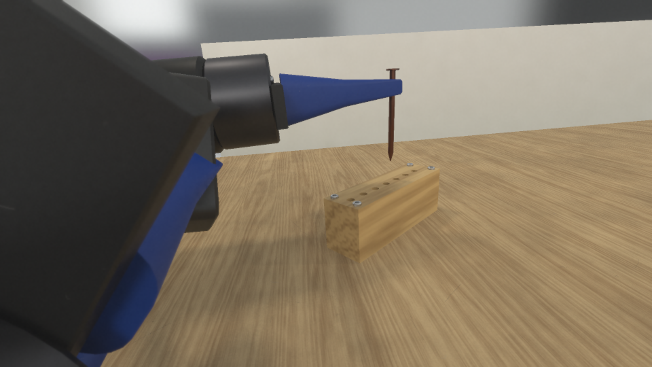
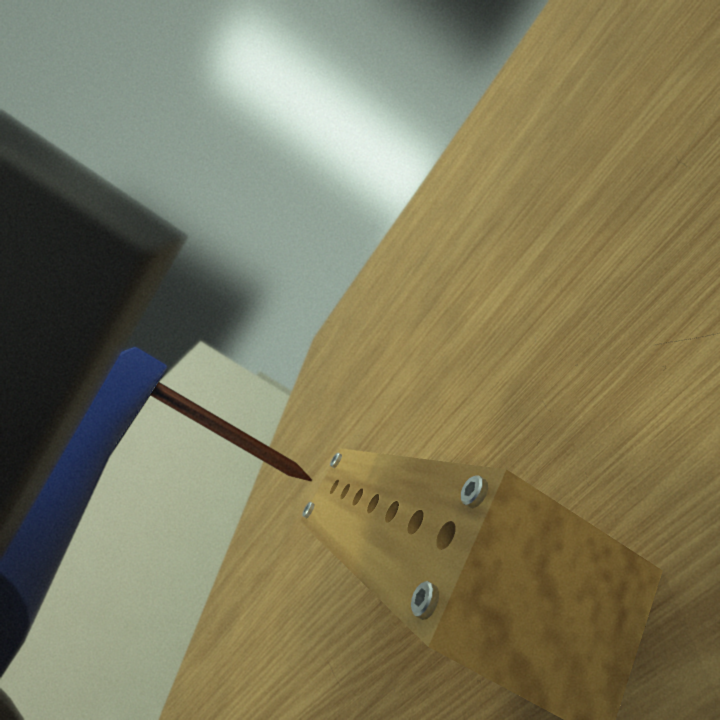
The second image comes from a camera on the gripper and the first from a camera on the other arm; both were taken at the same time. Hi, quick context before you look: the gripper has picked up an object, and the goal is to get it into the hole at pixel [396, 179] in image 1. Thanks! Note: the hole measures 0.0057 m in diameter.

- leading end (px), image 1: (390, 160)
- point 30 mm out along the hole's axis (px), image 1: (396, 142)
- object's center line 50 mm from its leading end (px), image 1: (392, 95)
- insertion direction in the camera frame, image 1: [0.06, 0.95, 0.32]
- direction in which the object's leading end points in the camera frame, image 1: [0.04, 0.95, 0.30]
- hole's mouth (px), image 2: (357, 496)
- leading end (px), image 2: (311, 480)
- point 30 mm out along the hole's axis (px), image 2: (272, 446)
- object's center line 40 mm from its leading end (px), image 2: (186, 407)
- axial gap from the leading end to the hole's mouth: 1.57 cm
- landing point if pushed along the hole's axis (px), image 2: (357, 507)
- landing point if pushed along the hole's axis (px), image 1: (390, 179)
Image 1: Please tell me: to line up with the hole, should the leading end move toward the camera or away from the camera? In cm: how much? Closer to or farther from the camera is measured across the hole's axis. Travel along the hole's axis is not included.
away, 0.19 cm
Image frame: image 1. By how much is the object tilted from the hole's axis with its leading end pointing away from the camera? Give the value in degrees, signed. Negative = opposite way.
-1
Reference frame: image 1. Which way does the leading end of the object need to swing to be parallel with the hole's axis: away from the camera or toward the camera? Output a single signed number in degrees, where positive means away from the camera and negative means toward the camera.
1
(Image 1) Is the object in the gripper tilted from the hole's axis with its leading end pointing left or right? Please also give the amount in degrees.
left, 1 degree
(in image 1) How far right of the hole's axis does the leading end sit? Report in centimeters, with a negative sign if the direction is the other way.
-0.45
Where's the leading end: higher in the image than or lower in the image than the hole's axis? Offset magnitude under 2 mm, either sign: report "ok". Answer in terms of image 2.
lower
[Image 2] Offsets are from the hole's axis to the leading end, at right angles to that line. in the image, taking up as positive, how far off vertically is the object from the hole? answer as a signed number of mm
-2.6 mm
